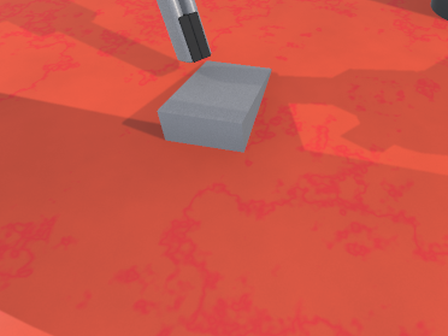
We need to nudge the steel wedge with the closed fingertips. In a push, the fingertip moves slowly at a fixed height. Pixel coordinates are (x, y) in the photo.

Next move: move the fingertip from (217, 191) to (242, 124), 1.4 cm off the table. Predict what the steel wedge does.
It slides, and turns counterclockwise by about 15° (seen from above).
